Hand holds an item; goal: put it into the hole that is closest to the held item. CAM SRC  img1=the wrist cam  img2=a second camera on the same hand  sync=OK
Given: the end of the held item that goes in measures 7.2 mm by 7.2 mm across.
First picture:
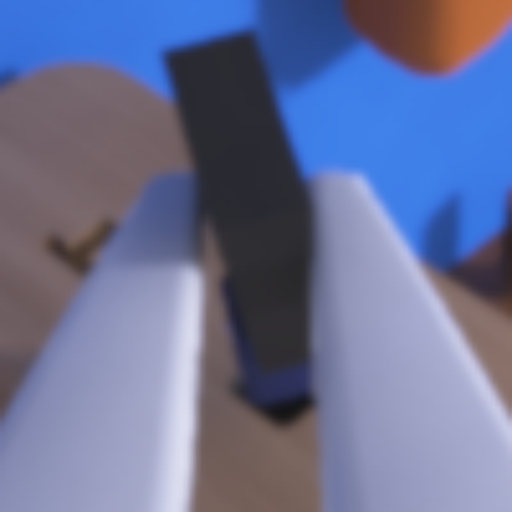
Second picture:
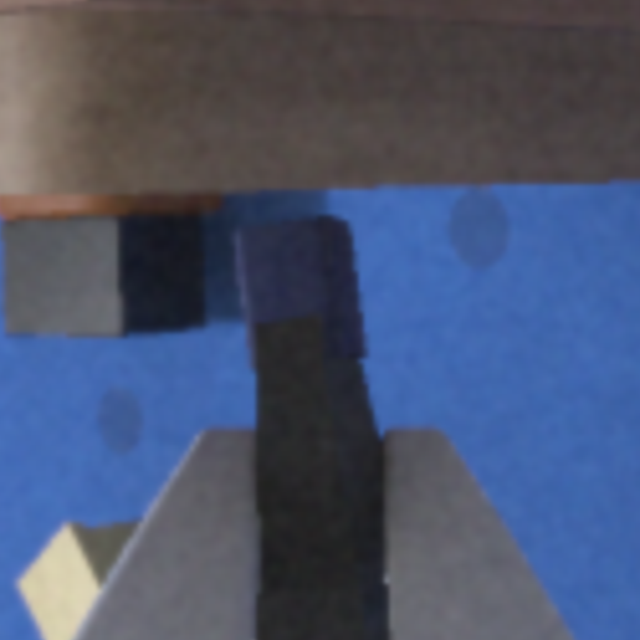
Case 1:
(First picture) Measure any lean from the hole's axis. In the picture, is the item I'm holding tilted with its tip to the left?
No
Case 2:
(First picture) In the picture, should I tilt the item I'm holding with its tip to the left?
Yes
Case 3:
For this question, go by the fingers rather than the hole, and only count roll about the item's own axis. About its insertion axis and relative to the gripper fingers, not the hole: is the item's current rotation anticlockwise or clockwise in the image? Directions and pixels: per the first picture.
anticlockwise
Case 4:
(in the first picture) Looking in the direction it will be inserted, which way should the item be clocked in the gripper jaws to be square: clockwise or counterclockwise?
Clockwise
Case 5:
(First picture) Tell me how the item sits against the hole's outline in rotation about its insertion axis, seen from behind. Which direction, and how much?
Clockwise, 32 degrees
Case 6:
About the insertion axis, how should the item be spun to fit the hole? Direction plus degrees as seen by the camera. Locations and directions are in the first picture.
CCW 32°
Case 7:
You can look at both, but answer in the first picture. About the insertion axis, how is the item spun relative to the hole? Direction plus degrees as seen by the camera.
CW 32°
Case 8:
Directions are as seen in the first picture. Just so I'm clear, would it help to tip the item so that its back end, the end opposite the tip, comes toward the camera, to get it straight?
No
